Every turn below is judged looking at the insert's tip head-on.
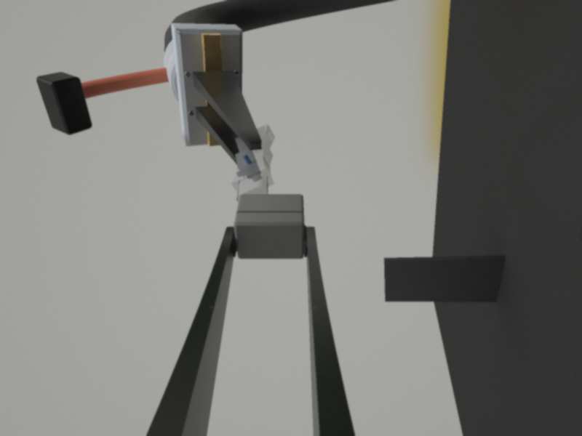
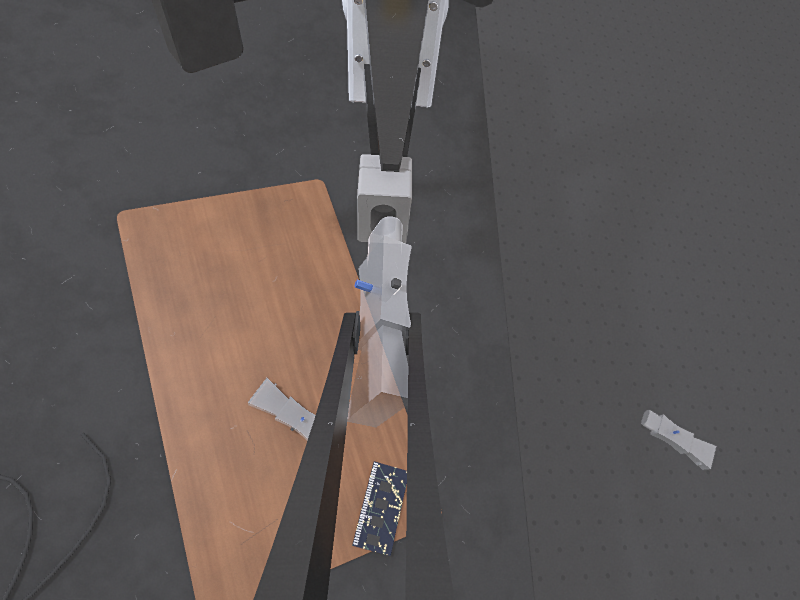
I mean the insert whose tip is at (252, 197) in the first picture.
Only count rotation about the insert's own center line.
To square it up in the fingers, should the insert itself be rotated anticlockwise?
No
